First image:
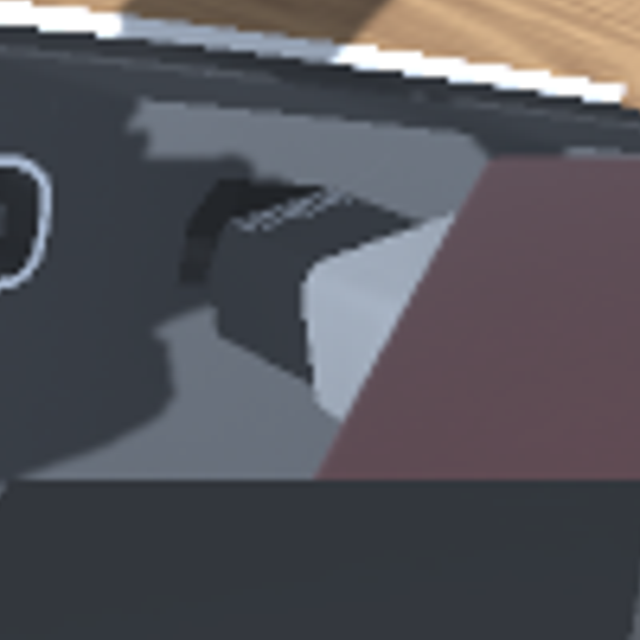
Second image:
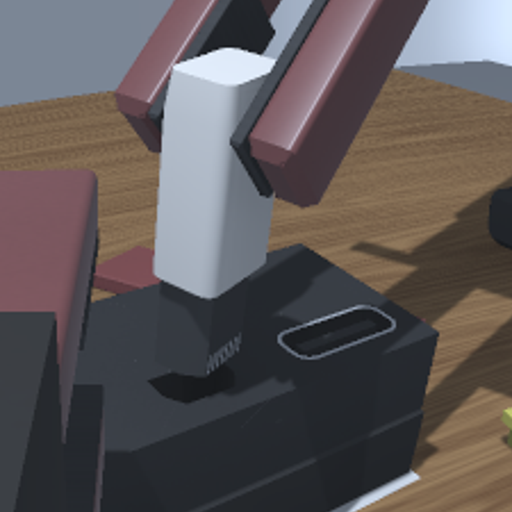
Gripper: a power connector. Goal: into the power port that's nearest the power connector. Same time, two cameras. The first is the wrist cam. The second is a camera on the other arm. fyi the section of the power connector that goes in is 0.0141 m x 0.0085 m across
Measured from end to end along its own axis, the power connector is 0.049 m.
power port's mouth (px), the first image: [261, 235]

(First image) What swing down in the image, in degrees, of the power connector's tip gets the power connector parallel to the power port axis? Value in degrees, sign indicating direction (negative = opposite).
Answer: -2.2
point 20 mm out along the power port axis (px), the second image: [204, 276]
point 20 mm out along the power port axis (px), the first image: [400, 307]
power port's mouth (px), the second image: [196, 381]
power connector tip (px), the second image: [201, 354]
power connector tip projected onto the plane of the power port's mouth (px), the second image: [199, 378]
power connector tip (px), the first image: [283, 255]

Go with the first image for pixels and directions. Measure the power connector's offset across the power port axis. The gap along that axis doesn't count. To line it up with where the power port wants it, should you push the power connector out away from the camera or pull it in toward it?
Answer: Push out

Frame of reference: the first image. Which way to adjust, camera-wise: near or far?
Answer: Far.
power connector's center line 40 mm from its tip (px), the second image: [224, 126]
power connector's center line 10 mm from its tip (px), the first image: [353, 286]
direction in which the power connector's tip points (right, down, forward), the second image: [-0.06, 0.81, 0.58]
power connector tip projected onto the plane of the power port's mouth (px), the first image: [252, 239]

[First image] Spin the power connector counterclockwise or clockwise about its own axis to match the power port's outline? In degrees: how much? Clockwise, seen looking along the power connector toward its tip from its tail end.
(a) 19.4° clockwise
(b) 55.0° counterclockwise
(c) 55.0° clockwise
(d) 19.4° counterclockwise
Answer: a

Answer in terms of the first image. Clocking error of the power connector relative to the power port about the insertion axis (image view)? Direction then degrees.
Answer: CCW 19.4 deg
